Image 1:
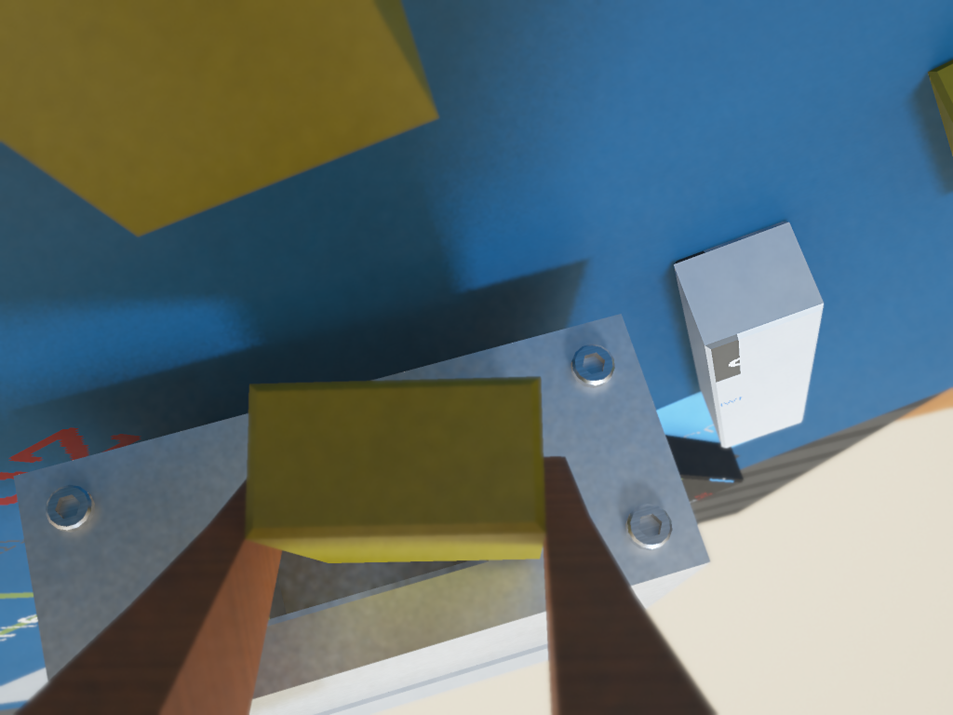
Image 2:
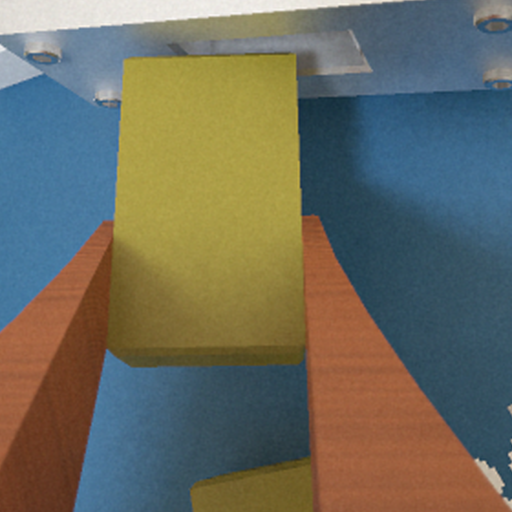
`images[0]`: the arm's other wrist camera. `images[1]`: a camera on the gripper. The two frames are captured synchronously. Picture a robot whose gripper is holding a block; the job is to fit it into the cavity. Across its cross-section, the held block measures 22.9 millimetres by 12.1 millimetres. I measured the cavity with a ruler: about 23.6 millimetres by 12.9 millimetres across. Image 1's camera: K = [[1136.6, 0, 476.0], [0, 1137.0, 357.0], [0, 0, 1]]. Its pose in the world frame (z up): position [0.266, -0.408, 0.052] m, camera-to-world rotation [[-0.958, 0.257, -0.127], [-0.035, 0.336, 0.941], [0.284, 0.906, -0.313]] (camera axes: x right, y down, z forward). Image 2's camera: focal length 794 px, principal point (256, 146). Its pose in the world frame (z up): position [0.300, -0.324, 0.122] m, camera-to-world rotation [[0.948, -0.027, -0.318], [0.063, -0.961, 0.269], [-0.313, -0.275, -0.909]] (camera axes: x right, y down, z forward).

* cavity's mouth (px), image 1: (360, 530)
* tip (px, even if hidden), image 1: (433, 505)
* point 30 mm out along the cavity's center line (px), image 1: (339, 462)
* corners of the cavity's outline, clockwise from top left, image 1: (242, 504), (447, 447), (480, 556), (268, 618)
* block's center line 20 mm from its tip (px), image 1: (416, 484)
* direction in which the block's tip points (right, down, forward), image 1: [0.04, 0.22, 0.97]
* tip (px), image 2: (213, 72)
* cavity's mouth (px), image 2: (271, 58)
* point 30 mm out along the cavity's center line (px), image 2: (257, 278)
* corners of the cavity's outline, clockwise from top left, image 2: (173, 45), (346, 33), (365, 70), (208, 79)
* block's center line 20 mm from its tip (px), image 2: (212, 209)
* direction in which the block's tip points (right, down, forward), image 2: [-0.01, -0.92, 0.38]
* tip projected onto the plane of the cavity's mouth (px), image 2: (214, 62)
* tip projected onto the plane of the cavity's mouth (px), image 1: (433, 508)

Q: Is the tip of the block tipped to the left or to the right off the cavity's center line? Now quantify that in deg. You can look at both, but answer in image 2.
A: 4° left

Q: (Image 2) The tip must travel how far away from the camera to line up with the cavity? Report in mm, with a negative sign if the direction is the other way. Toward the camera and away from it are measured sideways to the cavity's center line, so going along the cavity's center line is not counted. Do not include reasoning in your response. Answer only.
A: -3.1

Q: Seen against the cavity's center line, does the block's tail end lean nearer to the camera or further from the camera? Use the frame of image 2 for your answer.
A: nearer

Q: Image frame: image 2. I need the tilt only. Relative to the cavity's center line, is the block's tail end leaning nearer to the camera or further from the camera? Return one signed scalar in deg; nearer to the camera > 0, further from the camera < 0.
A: 7

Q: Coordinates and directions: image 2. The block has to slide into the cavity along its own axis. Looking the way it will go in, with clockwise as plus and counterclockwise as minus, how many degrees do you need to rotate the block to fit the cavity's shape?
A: -16°

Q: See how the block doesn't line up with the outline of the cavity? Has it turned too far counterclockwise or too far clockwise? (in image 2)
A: clockwise

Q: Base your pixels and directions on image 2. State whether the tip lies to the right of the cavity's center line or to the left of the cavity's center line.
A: left

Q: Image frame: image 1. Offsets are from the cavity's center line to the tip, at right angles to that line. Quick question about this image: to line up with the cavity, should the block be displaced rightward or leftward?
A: It should be displaced leftward.
